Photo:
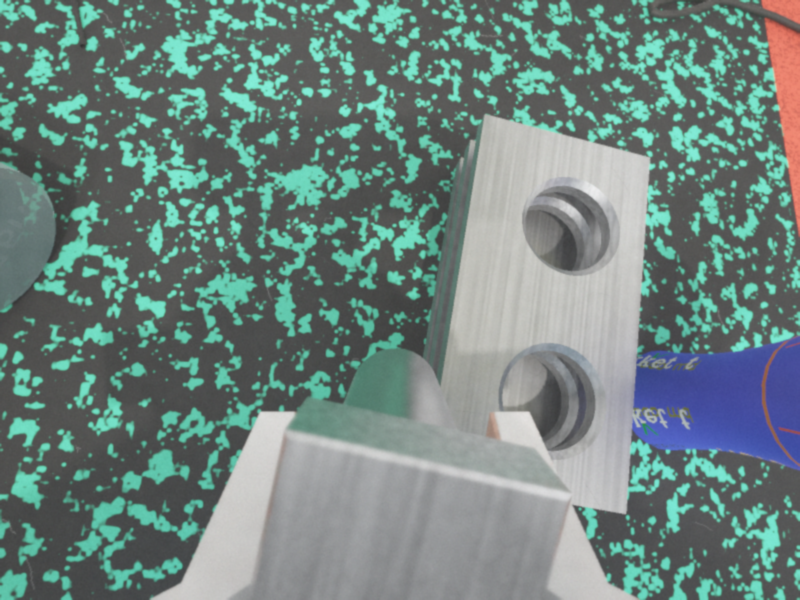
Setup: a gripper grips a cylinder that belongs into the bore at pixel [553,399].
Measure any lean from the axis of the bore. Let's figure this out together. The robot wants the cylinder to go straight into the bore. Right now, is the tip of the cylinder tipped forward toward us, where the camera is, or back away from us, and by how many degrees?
Back away from us, 7 degrees.

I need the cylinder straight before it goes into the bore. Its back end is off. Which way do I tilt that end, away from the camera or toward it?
Away from the camera.

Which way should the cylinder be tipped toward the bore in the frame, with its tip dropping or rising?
dropping

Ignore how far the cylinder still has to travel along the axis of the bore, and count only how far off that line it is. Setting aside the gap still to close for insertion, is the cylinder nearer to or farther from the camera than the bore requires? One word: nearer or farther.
nearer

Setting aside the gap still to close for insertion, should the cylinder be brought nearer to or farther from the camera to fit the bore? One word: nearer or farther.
farther

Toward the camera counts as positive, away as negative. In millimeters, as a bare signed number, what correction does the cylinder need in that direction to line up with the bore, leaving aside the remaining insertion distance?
-45
